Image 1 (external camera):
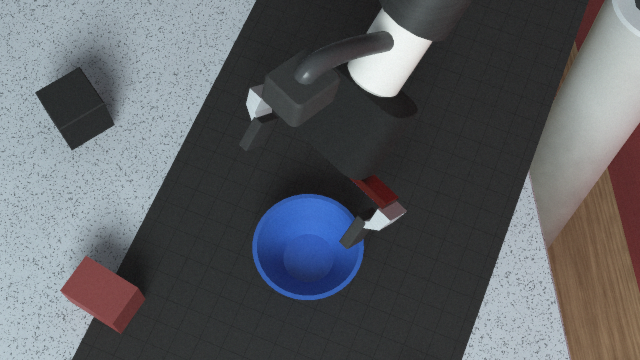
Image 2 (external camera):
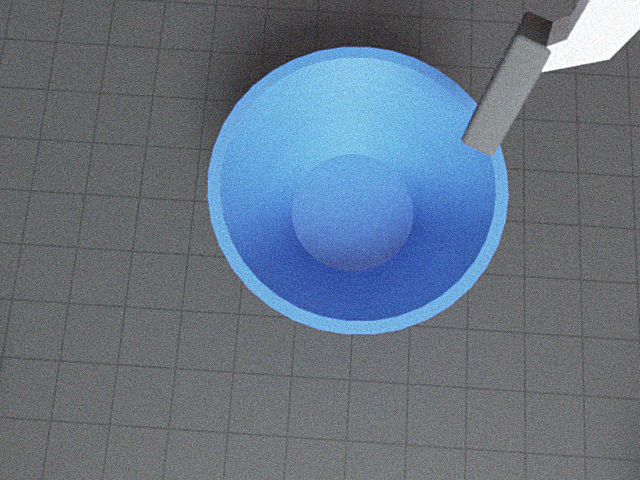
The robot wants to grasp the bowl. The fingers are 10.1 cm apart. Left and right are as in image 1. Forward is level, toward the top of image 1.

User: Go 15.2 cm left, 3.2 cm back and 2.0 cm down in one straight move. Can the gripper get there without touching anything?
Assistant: Yes
